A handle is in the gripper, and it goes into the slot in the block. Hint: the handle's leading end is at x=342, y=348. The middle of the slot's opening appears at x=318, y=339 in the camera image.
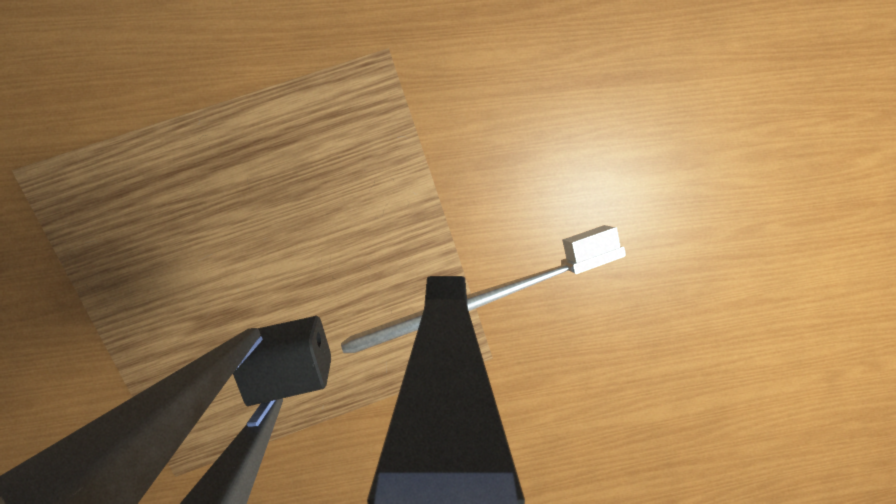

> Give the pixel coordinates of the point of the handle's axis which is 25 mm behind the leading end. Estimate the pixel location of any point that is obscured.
x=403, y=326

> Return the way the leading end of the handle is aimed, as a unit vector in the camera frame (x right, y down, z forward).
[-0.93, 0.31, -0.18]

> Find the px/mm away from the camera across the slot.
0.4

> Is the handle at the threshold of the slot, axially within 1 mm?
No

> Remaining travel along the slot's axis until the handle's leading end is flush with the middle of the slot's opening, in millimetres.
24 mm

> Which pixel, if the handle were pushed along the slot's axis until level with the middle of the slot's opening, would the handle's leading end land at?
x=279, y=362

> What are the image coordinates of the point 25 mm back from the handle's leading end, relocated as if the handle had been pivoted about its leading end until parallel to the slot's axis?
x=405, y=334

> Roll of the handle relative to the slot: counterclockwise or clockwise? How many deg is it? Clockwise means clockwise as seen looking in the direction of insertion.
6 degrees clockwise

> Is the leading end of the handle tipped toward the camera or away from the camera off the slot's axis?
Toward

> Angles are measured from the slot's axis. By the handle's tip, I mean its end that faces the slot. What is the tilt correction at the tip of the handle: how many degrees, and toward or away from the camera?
5° away from the camera

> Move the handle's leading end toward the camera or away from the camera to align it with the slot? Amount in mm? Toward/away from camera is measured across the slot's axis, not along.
Hard to tell from this view: somewhere between 66 mm away and 76 mm away. A closer look or another angle would help.

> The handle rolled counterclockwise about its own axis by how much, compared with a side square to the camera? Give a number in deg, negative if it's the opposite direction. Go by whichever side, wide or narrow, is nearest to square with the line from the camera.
21

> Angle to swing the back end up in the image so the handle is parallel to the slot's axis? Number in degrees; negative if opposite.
-7

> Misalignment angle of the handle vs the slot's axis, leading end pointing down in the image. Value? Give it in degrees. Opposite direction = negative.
7
